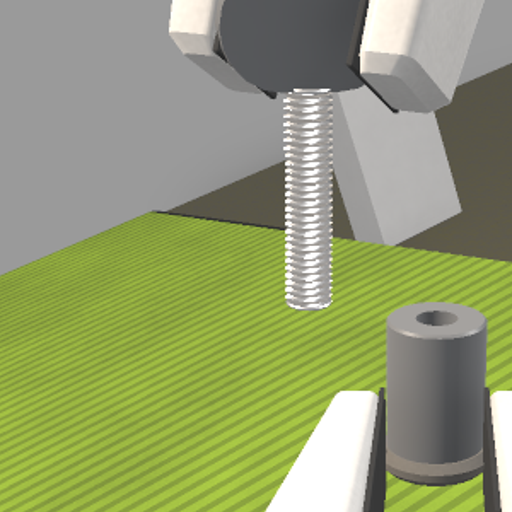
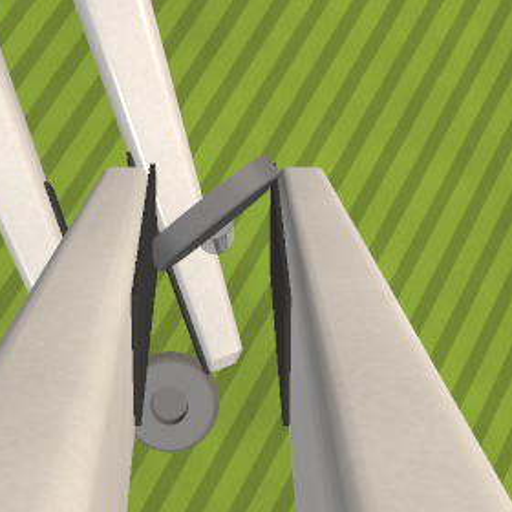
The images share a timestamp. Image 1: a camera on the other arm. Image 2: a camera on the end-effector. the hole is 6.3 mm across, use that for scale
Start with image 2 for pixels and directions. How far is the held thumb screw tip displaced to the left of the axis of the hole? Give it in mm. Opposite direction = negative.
-7.4
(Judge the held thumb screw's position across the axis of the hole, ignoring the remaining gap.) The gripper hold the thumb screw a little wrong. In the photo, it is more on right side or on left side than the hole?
Right side
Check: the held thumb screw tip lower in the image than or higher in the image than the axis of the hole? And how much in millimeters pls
higher, 27.3 mm
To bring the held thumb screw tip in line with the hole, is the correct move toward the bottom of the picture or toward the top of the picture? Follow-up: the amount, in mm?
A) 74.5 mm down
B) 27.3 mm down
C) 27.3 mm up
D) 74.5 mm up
B
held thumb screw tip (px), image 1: (308, 303)
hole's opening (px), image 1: (436, 318)
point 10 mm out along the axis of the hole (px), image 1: (437, 253)
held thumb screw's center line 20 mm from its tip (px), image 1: (308, 149)
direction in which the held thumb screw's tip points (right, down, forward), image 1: [-0.04, 0.93, 0.38]
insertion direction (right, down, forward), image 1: [-0.01, 0.93, 0.37]
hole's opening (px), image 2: (169, 405)
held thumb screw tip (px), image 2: (215, 236)
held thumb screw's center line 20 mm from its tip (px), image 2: (214, 224)
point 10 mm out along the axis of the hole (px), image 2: (168, 408)
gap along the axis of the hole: 10.4 mm
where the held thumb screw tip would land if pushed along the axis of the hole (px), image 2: (213, 242)
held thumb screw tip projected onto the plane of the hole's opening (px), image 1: (310, 378)
